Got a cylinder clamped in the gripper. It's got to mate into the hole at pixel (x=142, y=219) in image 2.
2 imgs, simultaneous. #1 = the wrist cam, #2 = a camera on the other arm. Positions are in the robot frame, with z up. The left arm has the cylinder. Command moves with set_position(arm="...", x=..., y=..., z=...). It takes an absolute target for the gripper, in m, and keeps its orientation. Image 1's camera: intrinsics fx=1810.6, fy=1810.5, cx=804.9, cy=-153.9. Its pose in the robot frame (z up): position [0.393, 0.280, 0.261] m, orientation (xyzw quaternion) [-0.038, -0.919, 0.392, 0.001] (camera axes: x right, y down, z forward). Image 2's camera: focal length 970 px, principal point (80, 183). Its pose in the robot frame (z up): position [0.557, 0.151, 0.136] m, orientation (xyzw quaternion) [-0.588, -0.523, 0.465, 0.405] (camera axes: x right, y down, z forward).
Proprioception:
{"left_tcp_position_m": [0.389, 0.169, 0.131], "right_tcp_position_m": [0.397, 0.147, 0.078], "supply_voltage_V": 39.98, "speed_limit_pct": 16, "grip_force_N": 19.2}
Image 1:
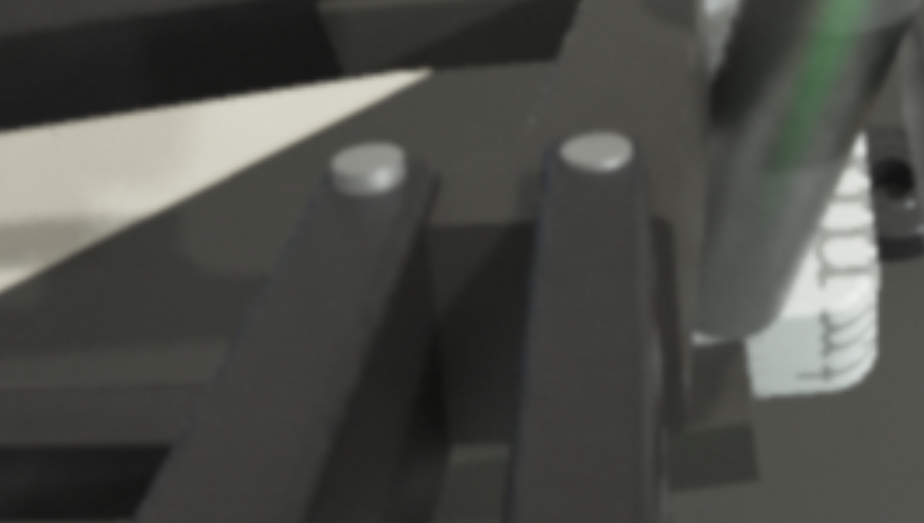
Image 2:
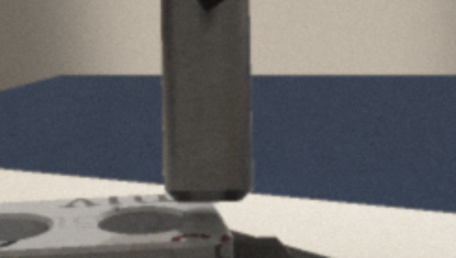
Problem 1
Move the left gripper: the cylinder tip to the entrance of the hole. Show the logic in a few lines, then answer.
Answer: Now at [0.389, 0.169, 0.131]
Move by [0.000, -0.011, -0.002]
x: 0.389 + 0.000 = 0.389
y: 0.169 - 0.011 = 0.158
z: 0.131 - 0.002 = 0.129
Final answer: set_position(arm="left", x=0.389, y=0.158, z=0.129)
